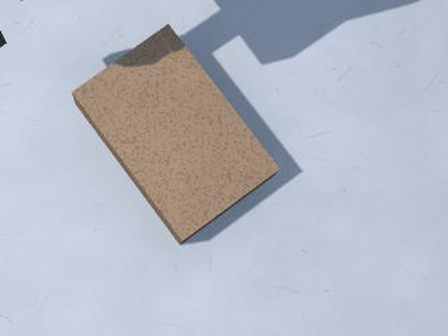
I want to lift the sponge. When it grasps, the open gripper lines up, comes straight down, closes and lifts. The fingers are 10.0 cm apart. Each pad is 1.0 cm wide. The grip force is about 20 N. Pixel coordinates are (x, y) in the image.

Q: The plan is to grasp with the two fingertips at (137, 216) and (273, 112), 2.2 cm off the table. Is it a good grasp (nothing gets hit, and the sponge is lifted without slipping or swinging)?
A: Yes
